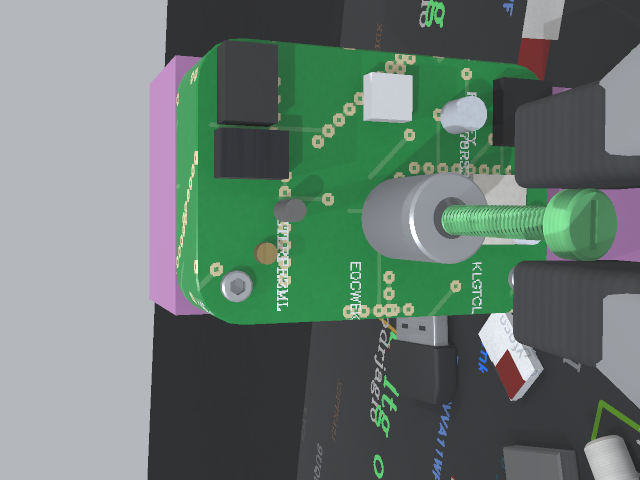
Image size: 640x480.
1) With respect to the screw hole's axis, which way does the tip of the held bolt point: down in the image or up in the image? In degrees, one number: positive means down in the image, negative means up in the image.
-1
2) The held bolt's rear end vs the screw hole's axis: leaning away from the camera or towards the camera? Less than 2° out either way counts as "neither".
away
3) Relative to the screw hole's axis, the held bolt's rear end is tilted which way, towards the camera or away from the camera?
away
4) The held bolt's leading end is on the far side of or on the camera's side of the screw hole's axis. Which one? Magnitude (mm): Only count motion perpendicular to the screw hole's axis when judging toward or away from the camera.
0.0 mm
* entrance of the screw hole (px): [451, 218]
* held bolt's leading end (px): [452, 219]
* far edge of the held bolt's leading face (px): [465, 219]
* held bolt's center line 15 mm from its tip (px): [533, 222]
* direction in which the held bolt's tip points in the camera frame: [-0.45, -0.05, 0.89]
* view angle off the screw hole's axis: 31°
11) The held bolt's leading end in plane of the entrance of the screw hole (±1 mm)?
yes
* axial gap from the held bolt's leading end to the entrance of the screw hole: 0.3 mm
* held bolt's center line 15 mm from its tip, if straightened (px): [522, 219]
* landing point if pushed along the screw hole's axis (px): [451, 219]
